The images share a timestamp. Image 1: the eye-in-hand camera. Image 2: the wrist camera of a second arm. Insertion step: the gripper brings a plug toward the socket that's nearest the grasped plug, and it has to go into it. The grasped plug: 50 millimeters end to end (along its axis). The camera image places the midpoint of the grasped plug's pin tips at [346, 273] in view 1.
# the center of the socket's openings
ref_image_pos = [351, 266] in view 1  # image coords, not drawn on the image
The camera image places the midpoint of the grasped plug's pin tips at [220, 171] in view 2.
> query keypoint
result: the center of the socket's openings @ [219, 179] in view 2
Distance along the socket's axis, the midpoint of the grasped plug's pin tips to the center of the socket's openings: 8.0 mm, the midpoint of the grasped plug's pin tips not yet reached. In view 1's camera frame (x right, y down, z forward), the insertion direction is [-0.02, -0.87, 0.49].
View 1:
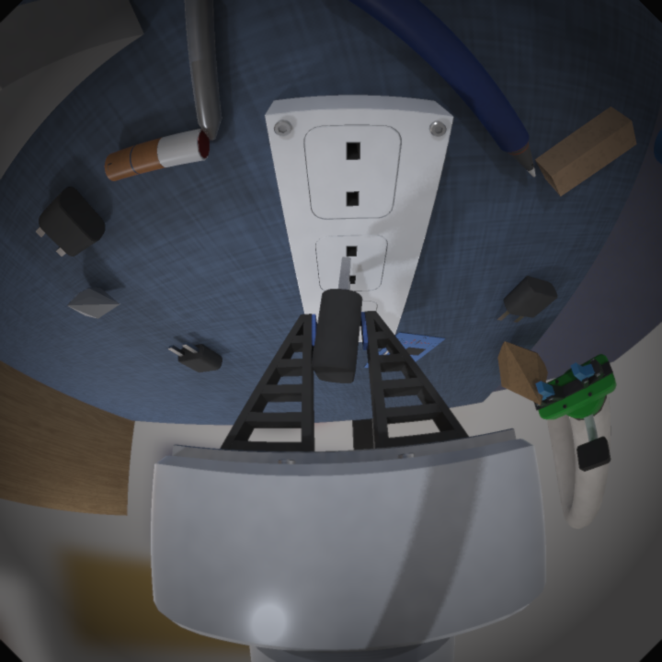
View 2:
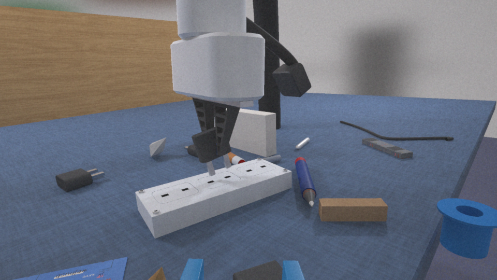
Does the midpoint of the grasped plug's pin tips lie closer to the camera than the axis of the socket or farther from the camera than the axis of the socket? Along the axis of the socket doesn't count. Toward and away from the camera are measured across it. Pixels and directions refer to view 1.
Closer
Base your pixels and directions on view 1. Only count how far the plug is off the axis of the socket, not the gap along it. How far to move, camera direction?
4.4 mm away from the camera.
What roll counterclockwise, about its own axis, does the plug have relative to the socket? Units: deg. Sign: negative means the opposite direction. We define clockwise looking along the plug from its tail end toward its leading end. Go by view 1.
0
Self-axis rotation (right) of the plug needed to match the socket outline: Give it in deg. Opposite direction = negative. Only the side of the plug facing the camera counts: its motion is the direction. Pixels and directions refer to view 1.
0
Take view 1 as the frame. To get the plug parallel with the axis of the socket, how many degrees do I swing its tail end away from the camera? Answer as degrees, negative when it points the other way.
-9
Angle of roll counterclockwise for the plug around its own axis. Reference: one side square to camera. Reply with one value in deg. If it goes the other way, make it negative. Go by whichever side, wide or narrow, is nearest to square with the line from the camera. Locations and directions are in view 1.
3
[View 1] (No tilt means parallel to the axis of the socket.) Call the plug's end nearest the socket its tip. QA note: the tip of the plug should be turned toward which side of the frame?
Left
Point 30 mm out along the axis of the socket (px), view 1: [355, 315]
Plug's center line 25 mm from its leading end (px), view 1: [341, 320]
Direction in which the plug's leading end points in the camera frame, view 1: [0.12, -0.94, 0.32]
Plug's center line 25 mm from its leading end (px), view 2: [214, 151]
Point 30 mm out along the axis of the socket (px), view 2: [217, 154]
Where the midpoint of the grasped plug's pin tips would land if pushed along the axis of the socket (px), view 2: [221, 177]
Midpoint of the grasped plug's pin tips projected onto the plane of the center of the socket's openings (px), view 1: [345, 261]
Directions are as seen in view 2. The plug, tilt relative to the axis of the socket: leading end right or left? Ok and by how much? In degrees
13° right
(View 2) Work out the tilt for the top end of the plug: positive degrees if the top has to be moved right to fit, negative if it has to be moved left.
+13°
